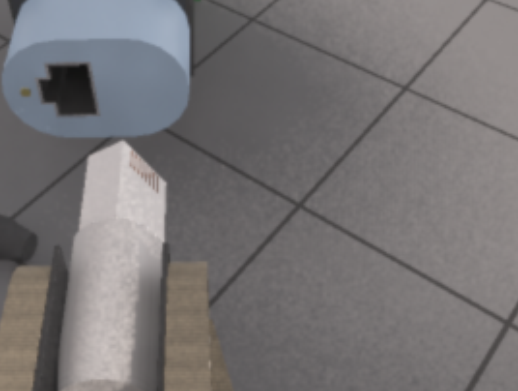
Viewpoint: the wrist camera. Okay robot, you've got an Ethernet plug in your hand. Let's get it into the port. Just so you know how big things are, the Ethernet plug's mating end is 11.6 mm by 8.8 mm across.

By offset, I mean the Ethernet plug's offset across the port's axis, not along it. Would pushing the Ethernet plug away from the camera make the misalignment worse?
No
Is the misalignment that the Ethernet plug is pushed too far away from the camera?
No
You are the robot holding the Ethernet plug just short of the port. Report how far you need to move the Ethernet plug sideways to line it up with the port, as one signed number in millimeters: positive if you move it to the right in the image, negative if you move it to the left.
-10.8 mm
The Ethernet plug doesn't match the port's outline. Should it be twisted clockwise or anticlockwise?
clockwise
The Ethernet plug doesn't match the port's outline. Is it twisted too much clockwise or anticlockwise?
anticlockwise
